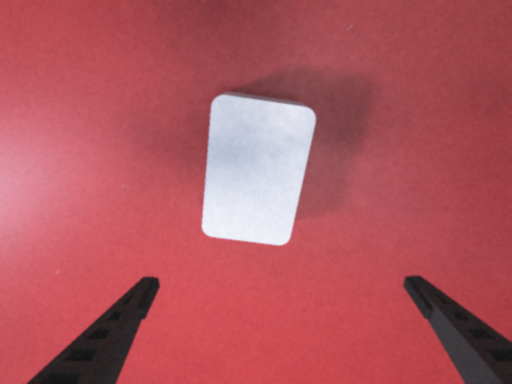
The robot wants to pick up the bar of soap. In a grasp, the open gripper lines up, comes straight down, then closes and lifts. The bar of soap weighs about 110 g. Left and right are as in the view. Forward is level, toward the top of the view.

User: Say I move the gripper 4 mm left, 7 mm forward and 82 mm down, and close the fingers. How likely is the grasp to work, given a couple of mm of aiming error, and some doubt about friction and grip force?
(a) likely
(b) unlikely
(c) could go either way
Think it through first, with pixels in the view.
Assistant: Open fingertips: [193, 185] and [339, 184]
Their height above the table: 17 mm
Way in: clear.
The fingers overlap it by 9 mm from their tips.
Width at the pads: 57 mm
Once gripped, the pads press on it about 5° from head-on.
Weight: about 110 g
Center of mass: [254, 170], 8 mm horizontally from the middle of where it's gripped
The pads can hold that.
Answer: a

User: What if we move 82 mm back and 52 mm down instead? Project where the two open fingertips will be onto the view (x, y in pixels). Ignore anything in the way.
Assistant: [201, 325] and [341, 324]

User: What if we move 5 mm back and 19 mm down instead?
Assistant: [174, 261] and [381, 260]

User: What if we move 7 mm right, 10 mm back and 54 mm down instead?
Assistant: [203, 230] and [367, 229]

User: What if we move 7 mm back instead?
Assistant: [162, 296] and [400, 295]

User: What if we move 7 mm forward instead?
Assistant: [157, 267] and [407, 266]
